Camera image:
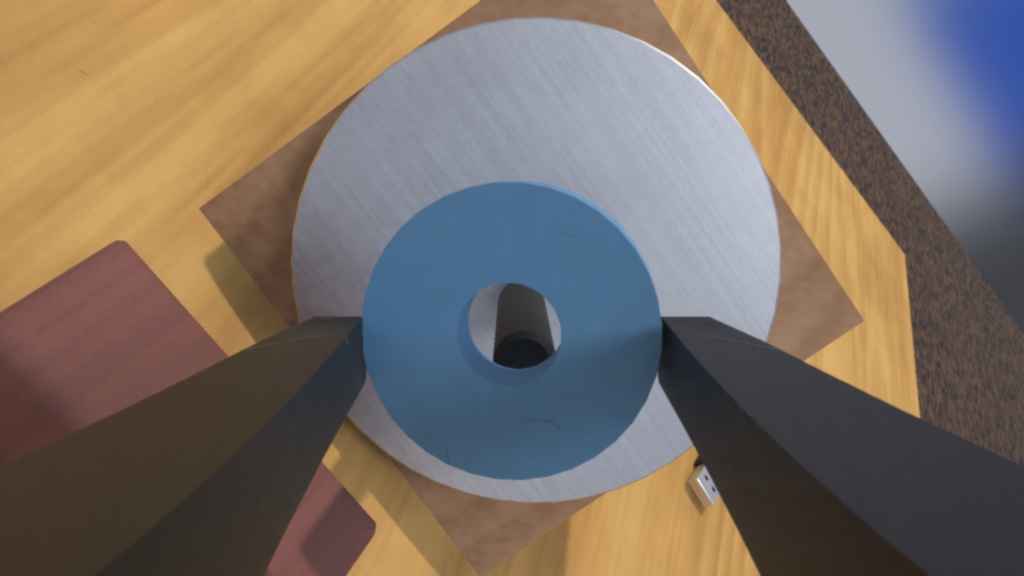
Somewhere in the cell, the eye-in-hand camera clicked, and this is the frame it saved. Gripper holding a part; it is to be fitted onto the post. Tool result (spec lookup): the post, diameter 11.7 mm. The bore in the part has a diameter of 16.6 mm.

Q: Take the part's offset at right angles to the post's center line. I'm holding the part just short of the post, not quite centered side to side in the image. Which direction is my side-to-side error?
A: Leftward.
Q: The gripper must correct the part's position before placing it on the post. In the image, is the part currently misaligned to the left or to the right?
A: To the left
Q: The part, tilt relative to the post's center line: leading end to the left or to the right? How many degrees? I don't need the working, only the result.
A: Right, 7°
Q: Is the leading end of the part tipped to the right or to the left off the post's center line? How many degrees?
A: Right, 7°
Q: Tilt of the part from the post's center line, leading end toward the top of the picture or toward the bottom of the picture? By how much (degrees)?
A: Down, 1°
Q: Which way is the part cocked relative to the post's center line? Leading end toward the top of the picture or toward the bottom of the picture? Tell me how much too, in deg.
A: Down, 1°
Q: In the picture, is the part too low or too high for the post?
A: It's too high in the picture.
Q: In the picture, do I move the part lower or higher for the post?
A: Move it lower in the picture.
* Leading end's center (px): [516, 321]
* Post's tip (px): [524, 363]
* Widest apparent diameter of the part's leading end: 280 px
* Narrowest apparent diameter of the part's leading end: 272 px
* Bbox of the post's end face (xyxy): [499, 338, 550, 388]
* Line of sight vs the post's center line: 14°
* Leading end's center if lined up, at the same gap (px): [525, 373]
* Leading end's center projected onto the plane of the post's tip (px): [516, 313]
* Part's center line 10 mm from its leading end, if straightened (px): [517, 333]
